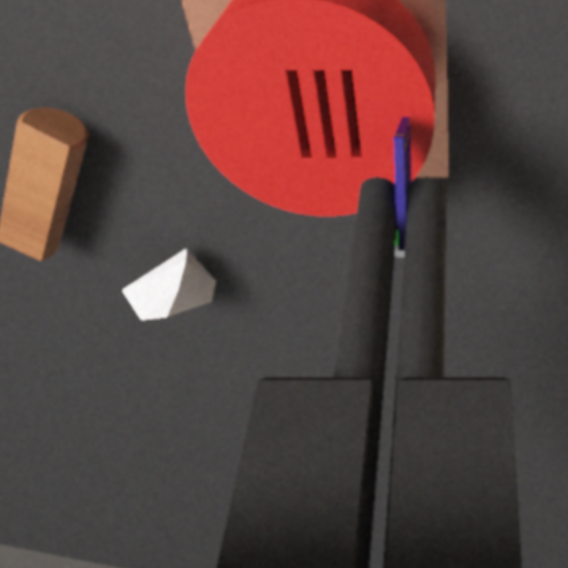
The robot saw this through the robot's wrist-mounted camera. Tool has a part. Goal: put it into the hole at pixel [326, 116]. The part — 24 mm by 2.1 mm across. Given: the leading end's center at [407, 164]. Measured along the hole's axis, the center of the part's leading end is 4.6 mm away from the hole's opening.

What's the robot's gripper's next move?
Swing the part's rear end 4° to the right and 22° away from the viewer, pivoting on its leading end. Shift the part 21.8 mm to the left and 6.0 mm toward the viewer. Then guide it straight in.

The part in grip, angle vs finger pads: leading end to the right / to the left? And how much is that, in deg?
Left, 2°

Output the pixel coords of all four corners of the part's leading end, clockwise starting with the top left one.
[401, 116], [410, 116], [413, 210], [404, 210]

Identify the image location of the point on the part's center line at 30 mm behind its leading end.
[401, 193]

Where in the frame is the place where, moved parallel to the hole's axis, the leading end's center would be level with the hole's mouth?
[408, 154]

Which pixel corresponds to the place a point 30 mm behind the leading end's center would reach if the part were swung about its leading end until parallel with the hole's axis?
[400, 241]
